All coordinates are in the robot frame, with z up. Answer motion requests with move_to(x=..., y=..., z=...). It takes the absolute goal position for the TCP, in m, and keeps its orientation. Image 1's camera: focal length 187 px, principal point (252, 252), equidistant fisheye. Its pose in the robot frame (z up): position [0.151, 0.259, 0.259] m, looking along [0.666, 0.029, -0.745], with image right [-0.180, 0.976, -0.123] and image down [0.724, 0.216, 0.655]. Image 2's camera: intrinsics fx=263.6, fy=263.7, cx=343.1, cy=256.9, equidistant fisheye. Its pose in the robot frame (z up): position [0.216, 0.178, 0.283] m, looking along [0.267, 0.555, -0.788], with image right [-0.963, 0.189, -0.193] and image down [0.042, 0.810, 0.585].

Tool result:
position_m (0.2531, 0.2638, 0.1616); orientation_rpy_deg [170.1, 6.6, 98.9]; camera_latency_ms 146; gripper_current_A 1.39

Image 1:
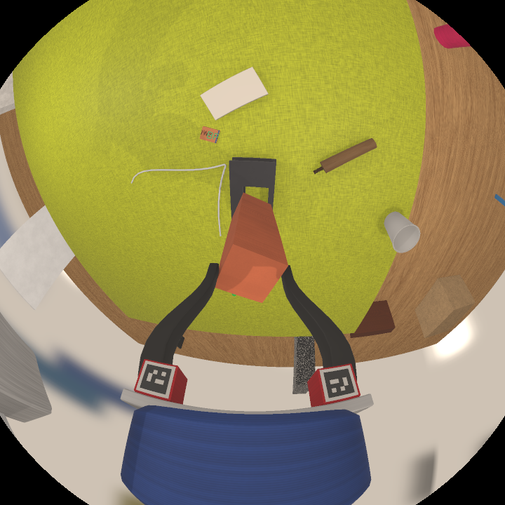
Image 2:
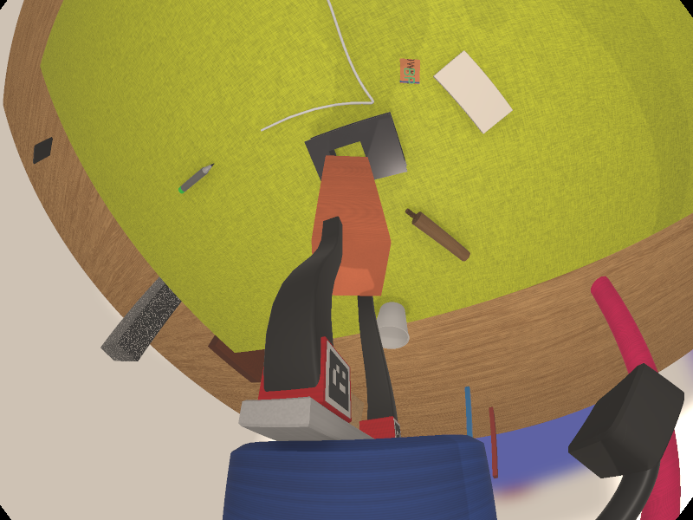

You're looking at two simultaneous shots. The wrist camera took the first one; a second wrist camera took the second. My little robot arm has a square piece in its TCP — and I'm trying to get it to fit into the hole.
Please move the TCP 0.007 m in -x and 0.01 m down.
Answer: move_to(x=0.2461, y=0.2638, z=0.1516)
